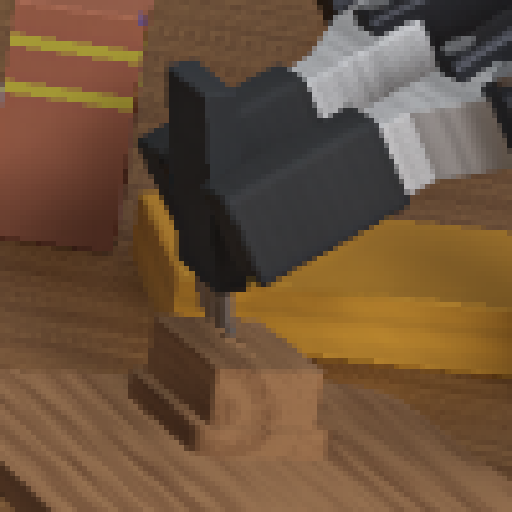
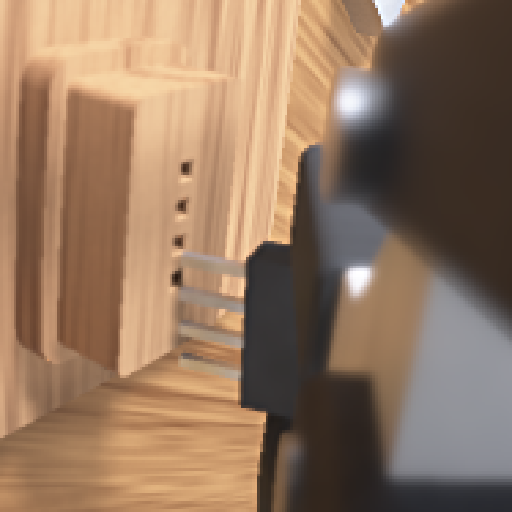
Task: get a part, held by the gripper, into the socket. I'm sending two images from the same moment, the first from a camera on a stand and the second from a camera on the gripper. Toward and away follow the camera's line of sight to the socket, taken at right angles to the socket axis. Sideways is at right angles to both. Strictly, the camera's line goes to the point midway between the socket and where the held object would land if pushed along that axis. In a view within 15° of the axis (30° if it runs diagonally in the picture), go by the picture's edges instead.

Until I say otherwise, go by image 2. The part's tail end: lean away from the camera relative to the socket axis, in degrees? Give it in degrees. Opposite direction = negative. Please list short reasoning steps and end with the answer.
If it were straight, the part would be seen about 59° from end-on
It's seen about 69° from end-on
Its tail end leans 69 - 59 = 10° away from the camera, so its leading end points toward the camera
Final answer: +10

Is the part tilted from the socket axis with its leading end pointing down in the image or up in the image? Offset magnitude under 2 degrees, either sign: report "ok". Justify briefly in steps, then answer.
Leading end at (181, 310)
10 mm back along its center line: (285, 331)
If it were straight, that would be at (273, 349)
The difference has a component of 19.6 px up in the image
At about 11.3 px/mm, that's 19.6 / 11.3 = 1.7 mm
Its tail end leans asin(1.7 / 10) = 10° that way, so its leading end points down in the image
Final answer: down

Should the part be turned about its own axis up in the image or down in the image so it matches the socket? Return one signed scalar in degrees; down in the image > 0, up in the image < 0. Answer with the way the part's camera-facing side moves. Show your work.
Across its leading end, its midline runs from (181, 363) to (182, 253)
Matched to the socket, that would run from (180, 364) to (183, 252)
So it's rolled about 1° down in the image
Final answer: -1

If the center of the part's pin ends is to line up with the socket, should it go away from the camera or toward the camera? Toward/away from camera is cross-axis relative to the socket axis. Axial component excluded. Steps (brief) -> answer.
Image 2: leading end at (181, 310), socket at (181, 227)
Image 1: leading end at (215, 321), socket at (238, 343)
Let g be the gap along the axis, d the offset away from image 2's camera, and s the offset downward in image 2
s ≈ 7.0 mm
In image 2 it looks 2.7 mm out along the axis: 0.84 g + 0.54 d - 0.03 s = 2.7
In image 1 it looks -3.4 mm across the axis (right is positive): -0.99 d + 0.13 s = -3.4
Solving: g = 0.7 mm, d = 4.4 mm
Final answer: toward
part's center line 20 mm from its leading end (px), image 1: (207, 181)
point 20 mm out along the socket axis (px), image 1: (260, 196)
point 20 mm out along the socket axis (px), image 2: (385, 300)
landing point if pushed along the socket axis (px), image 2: (176, 307)
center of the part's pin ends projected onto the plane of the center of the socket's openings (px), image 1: (214, 326)

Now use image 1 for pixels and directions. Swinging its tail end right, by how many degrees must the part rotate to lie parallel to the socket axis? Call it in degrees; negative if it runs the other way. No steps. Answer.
+11

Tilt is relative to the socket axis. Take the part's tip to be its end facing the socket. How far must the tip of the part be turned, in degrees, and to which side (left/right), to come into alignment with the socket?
11 degrees, left
